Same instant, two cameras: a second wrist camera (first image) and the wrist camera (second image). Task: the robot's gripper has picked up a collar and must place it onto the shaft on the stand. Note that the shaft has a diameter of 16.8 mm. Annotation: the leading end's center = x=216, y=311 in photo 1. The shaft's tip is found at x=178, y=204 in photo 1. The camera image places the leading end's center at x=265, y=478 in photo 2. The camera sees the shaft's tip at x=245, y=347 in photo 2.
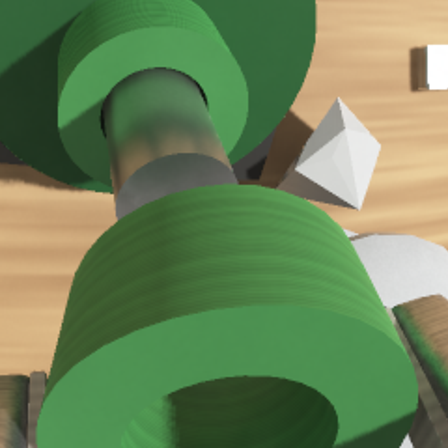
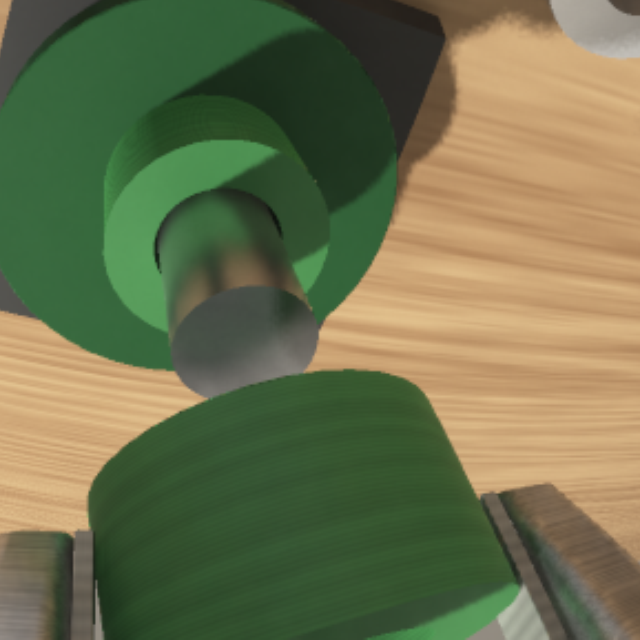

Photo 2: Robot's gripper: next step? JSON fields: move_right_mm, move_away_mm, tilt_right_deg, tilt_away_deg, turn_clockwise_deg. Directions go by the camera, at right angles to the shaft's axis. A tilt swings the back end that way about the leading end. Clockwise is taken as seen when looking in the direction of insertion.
{"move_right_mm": 1.2, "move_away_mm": 0.2, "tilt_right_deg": -3, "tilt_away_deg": -13, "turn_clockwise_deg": 0}
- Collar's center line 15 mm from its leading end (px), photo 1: x=227, y=413
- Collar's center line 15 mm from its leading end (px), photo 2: x=310, y=628
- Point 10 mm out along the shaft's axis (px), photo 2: x=261, y=408
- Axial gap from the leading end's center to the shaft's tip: 19.4 mm
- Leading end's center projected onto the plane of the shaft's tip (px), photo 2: x=235, y=349
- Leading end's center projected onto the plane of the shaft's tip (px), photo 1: x=187, y=201
